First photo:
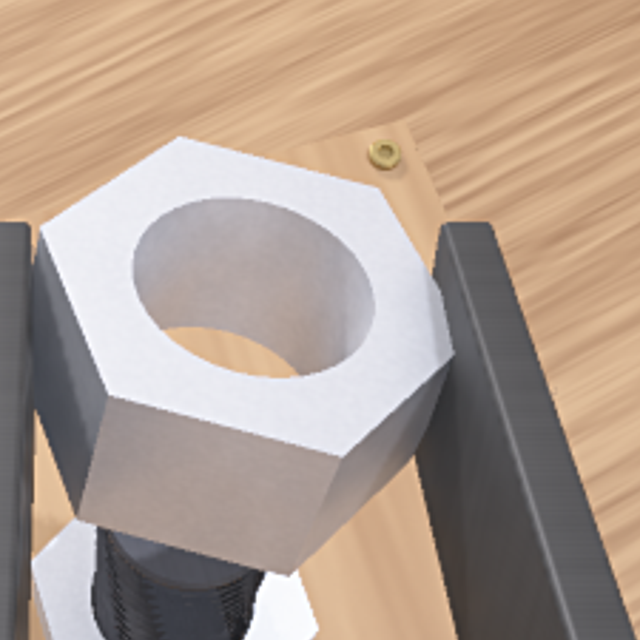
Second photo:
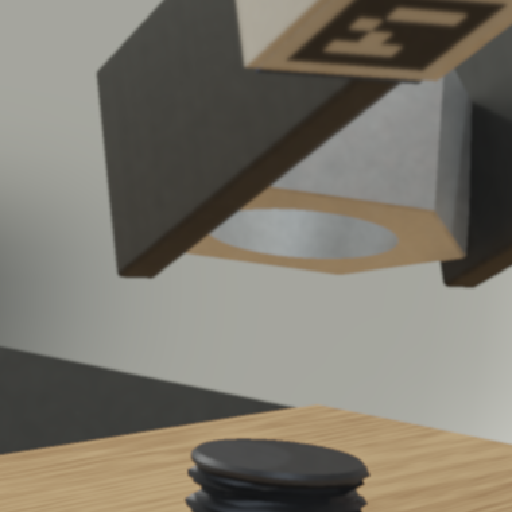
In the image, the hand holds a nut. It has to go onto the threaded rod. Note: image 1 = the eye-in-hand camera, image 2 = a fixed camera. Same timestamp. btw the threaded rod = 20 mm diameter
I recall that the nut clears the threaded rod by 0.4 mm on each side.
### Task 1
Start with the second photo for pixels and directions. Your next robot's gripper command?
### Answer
Tilt the nut's rear end 19.0 degrees toward the viewer, pivoting on its leading end. Then push it straight on.
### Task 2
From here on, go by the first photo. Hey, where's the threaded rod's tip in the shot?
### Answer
x=192, y=499
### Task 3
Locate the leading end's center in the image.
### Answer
x=211, y=411
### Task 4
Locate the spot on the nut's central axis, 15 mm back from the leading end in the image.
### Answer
x=248, y=299
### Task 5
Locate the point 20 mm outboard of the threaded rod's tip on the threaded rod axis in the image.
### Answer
x=206, y=428
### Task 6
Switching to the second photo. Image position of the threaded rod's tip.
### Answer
x=279, y=455
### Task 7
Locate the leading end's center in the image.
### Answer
x=300, y=234
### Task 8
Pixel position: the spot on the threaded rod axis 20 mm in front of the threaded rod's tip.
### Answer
x=296, y=272
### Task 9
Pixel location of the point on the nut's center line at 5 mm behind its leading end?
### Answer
x=304, y=189
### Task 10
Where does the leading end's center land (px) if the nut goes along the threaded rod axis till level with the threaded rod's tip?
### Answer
x=281, y=455
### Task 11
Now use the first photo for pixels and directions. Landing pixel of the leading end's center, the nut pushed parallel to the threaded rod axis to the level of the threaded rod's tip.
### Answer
x=193, y=498
